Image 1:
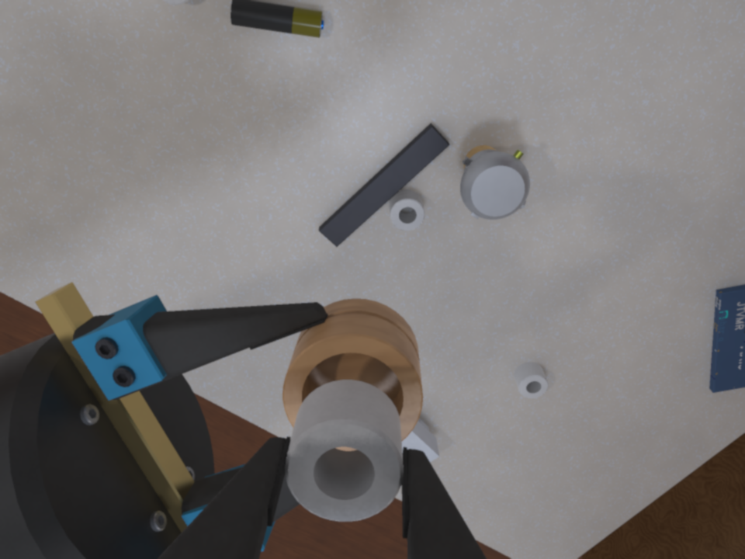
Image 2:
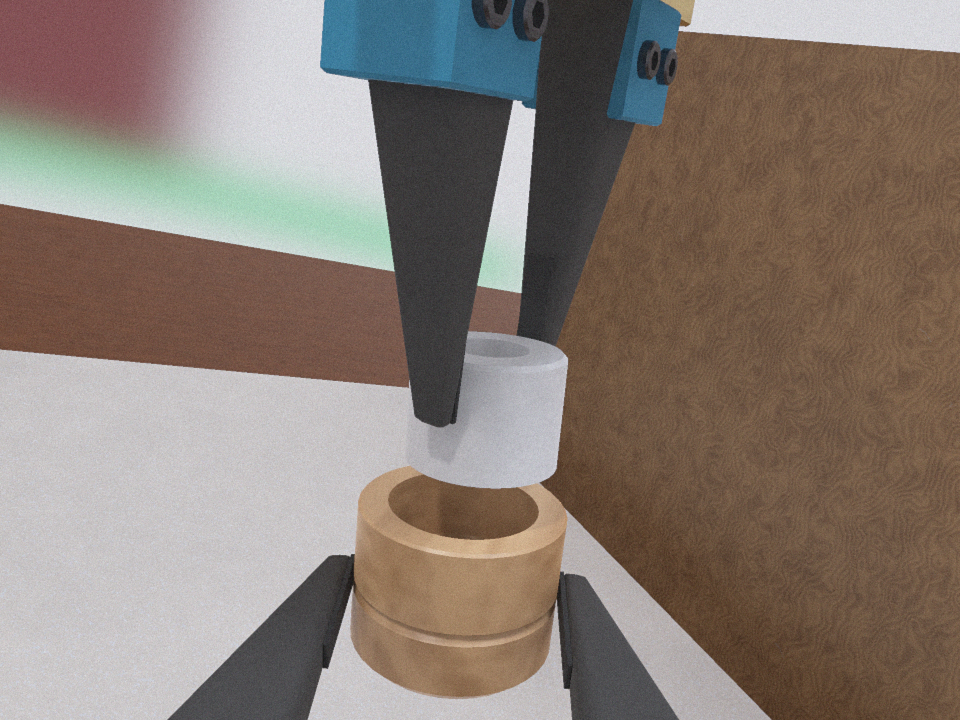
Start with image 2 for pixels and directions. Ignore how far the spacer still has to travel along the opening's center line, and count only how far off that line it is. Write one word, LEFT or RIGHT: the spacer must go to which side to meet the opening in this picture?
LEFT
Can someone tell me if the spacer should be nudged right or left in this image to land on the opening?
It should be nudged left.
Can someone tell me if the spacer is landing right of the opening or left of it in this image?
It's landing right of it.
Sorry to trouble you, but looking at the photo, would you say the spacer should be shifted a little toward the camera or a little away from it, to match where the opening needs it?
away
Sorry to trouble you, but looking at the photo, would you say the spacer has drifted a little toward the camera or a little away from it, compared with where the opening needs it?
toward
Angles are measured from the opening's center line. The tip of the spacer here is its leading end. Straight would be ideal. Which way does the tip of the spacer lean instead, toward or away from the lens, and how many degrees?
Toward the lens, 2°
